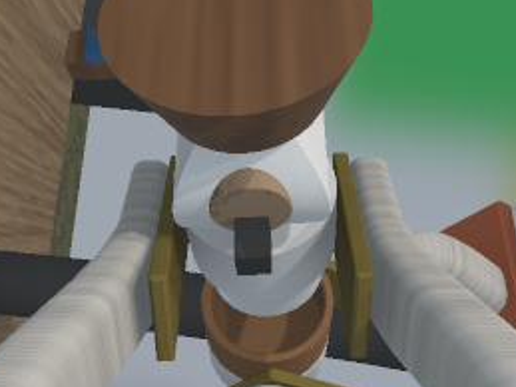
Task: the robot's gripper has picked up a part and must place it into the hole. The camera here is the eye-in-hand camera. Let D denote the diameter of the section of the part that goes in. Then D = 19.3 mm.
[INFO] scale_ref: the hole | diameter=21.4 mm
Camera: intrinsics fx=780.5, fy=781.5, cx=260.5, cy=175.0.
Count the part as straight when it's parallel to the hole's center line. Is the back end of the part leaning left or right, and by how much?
Left, 3.6°
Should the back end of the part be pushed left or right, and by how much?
Right, 3.6°
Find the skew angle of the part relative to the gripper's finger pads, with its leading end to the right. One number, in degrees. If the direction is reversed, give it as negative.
3.6
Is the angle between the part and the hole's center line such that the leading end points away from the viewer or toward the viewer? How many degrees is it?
Toward, 2.2 degrees
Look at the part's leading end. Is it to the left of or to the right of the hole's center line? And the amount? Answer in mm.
0 mm
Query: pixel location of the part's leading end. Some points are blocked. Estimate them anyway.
(267, 267)
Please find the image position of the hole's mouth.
(267, 298)
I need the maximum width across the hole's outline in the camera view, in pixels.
114 px
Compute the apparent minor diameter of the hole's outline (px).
104 px
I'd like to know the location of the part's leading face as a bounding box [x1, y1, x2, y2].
[215, 223, 320, 315]
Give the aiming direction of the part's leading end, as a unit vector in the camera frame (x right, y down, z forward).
[0.07, 0.59, 0.81]
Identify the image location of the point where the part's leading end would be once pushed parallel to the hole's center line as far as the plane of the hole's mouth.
(267, 298)
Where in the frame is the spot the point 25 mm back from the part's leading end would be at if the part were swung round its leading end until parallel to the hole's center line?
(267, 190)
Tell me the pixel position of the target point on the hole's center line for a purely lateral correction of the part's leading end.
(267, 268)
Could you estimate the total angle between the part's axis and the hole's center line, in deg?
4.2 degrees
